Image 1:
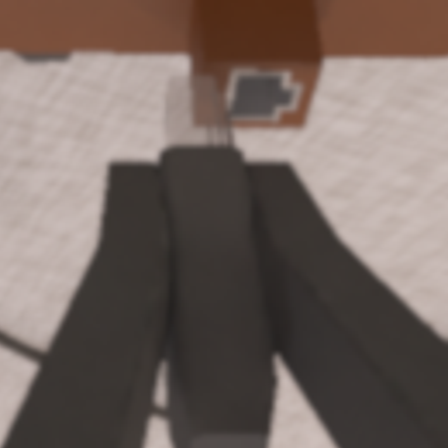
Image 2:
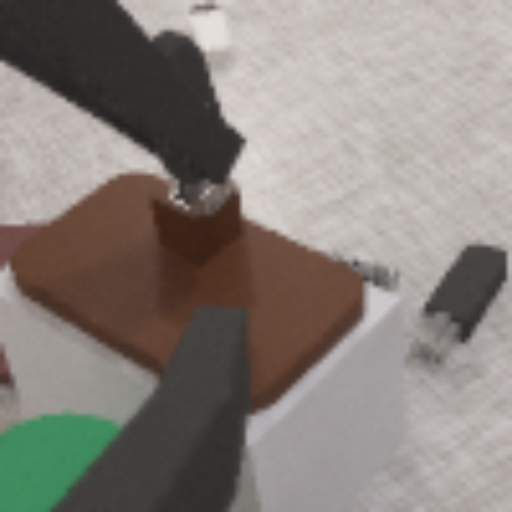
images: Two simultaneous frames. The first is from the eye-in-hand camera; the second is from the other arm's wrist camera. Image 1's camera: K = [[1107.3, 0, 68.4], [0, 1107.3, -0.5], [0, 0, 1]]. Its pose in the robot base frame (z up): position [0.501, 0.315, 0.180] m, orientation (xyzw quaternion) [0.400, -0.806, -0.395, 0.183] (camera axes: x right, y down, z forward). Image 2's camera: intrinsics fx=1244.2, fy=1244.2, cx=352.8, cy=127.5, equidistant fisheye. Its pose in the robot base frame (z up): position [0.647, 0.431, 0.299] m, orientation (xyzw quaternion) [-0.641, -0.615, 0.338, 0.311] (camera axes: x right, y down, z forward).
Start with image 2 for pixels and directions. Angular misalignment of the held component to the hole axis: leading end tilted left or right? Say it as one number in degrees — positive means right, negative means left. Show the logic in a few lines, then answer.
Leading end at (213, 200)
50 mm back along its center line: (165, 59)
If it were straight, that would be at (191, 43)
The difference has a component of 27.9 px left
At about 4.03 px/mm, that's 27.9 / 4.03 = 6.9 mm
Its tail end leans asin(6.9 / 50) = 8° that way, so its leading end points right
Answer: 8
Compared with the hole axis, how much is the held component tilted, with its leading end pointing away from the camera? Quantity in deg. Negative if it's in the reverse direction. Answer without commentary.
6
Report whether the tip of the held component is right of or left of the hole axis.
Right
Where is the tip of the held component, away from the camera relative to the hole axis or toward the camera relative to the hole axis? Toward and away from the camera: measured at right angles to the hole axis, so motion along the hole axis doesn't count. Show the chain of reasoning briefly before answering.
Image 2: leading end at (213, 200), hole at (193, 190)
Image 1: leading end at (188, 102), hole at (255, 96)
Let g be the gap along the axis, d the offset away from image 2's camera, and s the offset to the right in image 2
s ≈ 5.0 mm
In image 2 it looks -3.5 mm out along the axis: 0.8 g + 0.61 d - 0.01 s = -3.5
In image 1 it looks -9.8 mm across the axis (right is positive): 0.61 d - 0.8 s = -9.8
Solving: g = 2.9 mm, d = -9.5 mm
Answer: Toward
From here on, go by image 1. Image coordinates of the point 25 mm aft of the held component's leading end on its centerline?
(203, 243)
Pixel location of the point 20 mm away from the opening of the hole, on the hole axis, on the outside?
(267, 217)
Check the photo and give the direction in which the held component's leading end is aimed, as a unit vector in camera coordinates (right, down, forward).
[0.00, -0.67, 0.74]
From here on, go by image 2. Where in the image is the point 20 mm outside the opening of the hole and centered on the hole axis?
(184, 132)
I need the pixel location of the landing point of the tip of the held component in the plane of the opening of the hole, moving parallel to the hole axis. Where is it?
(215, 208)
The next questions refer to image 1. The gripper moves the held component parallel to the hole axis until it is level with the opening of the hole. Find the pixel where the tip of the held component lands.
(187, 85)
